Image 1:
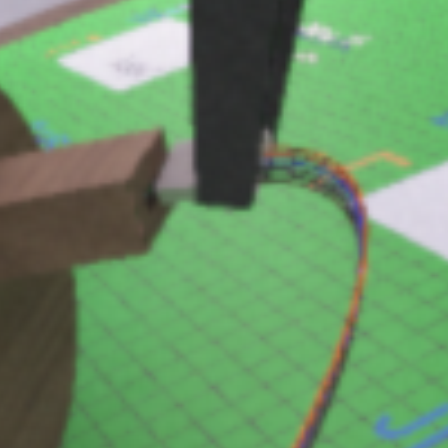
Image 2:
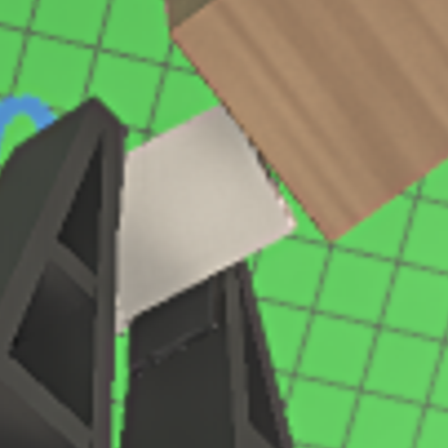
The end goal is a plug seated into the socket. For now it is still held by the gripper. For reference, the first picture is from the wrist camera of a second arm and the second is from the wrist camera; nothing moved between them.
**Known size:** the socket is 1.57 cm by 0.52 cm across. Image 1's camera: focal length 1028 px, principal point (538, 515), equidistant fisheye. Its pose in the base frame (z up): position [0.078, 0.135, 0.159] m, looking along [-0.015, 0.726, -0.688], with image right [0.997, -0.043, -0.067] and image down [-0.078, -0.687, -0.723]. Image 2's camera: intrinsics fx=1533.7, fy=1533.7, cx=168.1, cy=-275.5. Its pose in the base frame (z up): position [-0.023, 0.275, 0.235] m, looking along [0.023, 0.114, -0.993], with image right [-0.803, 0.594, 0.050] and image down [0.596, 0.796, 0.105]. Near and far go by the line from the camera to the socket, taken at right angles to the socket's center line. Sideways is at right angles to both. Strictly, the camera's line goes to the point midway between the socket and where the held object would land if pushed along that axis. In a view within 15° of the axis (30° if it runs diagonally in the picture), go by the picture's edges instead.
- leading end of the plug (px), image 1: (167, 172)
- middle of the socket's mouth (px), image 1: (156, 188)
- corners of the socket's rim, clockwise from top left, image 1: (162, 162), (168, 183), (149, 215), (143, 193)
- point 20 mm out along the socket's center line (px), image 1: (244, 174)
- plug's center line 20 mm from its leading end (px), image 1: (251, 165)
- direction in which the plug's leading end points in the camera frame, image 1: [-0.99, -0.03, 0.10]
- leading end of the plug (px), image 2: (264, 161)
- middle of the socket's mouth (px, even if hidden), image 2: (240, 110)
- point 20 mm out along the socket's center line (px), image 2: (90, 220)
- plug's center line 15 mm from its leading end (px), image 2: (140, 227)
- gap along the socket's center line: 1.2 mm
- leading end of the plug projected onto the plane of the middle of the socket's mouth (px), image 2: (273, 154)
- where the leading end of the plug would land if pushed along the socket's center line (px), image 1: (162, 173)
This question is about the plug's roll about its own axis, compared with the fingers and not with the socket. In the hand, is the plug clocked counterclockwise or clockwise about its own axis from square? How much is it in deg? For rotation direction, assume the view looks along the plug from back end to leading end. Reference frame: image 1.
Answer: counterclockwise, 31°
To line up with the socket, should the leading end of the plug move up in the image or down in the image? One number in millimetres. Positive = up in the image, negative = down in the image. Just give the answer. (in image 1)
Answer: -3.1
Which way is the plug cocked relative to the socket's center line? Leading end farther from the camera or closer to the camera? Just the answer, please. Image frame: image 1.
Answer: farther
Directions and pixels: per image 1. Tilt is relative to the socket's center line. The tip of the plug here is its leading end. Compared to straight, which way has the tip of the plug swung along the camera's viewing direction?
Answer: Away from the camera
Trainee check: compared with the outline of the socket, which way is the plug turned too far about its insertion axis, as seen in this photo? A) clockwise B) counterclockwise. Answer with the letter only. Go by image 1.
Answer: B
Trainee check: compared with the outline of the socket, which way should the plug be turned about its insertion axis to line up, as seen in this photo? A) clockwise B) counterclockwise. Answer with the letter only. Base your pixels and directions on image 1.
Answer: A
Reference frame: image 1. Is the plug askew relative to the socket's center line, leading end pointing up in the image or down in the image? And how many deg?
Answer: up, 4°
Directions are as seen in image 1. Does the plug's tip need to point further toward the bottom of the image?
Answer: Yes
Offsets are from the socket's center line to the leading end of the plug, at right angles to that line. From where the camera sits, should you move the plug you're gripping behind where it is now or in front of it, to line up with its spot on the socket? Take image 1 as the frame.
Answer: In front
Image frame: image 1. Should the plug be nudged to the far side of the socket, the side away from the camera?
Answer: No
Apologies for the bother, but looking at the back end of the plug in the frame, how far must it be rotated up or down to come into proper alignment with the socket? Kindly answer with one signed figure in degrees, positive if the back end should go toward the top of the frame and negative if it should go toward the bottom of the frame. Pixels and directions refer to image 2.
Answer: -8°
